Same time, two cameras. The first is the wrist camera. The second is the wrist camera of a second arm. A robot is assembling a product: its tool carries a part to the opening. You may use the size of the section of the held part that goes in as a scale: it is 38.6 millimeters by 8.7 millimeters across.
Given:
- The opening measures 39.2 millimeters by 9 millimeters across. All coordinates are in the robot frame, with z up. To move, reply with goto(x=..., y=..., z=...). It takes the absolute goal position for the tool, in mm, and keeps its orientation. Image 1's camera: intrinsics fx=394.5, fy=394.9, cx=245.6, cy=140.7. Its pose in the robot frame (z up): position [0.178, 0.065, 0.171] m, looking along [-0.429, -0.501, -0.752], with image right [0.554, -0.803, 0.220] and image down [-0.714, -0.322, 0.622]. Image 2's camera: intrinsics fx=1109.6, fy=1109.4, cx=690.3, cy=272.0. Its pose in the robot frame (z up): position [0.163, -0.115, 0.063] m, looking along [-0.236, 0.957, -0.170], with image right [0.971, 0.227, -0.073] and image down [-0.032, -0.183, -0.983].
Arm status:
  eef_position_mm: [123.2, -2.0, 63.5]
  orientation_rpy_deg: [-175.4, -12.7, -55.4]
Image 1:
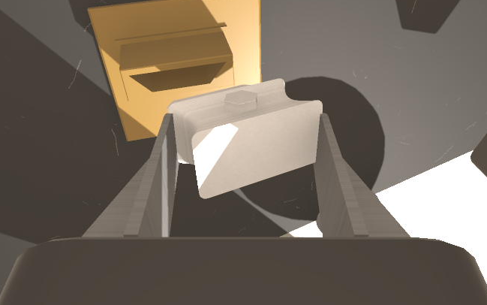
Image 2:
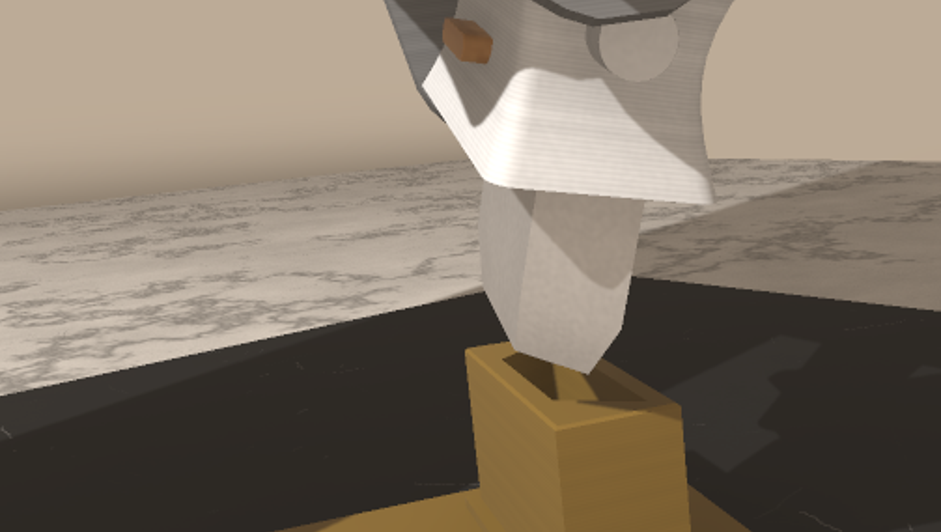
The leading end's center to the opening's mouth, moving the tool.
goto(x=122.0, y=9.9, z=53.7)
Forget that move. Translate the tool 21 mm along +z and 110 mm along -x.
goto(x=13.2, y=-2.0, z=84.5)
